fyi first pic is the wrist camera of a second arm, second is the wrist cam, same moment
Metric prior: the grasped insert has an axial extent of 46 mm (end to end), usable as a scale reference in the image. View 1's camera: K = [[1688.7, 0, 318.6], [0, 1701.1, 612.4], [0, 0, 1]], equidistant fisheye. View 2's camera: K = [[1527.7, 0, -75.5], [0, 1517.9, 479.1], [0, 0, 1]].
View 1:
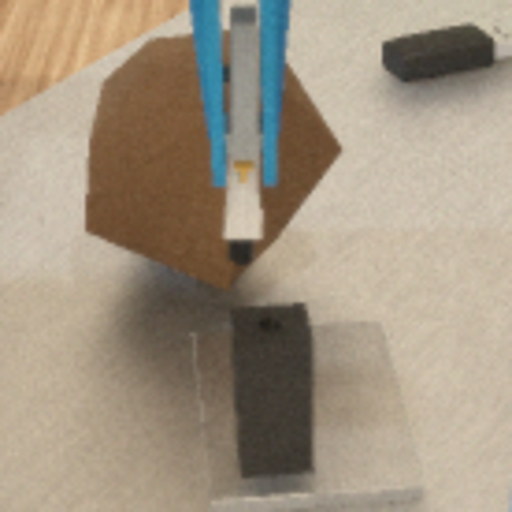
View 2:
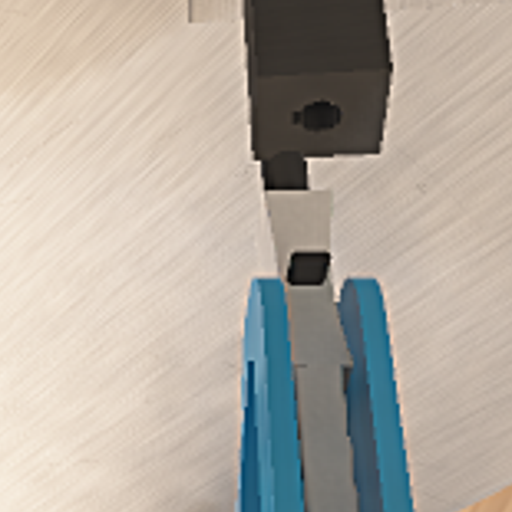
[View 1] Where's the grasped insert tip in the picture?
[242, 259]
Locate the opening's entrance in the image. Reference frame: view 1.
[271, 324]
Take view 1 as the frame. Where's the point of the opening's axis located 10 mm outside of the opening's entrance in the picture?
[270, 274]
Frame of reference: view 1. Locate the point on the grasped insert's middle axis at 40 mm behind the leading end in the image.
[243, 49]
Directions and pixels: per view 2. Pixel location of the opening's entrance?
[320, 116]
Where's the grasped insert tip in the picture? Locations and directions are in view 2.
[286, 162]
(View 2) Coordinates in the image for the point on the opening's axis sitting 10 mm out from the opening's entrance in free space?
[327, 188]
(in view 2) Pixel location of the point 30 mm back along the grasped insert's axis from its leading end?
[315, 422]
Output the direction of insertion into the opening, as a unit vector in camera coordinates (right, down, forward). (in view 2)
[0.07, -0.85, 0.52]
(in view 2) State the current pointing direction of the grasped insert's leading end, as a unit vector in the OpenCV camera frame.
[0.03, -0.87, 0.49]
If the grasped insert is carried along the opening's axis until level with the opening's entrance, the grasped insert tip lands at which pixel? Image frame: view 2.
[280, 86]
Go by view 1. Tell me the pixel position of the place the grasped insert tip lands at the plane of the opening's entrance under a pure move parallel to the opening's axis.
[244, 311]
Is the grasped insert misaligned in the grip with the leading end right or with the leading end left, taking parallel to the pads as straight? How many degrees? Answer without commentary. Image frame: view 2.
Left, 2°
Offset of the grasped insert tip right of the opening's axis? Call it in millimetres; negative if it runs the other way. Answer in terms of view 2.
-4
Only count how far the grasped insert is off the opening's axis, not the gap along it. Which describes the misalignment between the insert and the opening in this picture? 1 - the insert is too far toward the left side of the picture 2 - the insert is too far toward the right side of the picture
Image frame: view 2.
1
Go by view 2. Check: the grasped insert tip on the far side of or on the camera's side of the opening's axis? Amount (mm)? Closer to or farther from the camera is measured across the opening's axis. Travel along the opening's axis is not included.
Camera's side, 5 mm
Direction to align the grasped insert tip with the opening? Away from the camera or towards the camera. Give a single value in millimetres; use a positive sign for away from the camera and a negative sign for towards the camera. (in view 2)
5
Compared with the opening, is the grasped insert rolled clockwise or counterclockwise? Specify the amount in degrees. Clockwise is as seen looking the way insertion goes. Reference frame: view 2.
Clockwise, 4°
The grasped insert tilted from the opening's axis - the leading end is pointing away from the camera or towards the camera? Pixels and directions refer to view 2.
Towards
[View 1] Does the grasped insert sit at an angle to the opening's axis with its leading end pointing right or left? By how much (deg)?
Left, 2°
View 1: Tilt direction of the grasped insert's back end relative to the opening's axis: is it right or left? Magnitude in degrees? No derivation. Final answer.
Right, 2°
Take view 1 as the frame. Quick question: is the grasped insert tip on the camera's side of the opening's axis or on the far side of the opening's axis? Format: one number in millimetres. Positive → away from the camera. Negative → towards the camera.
4
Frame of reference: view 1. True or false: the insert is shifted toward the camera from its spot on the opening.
False
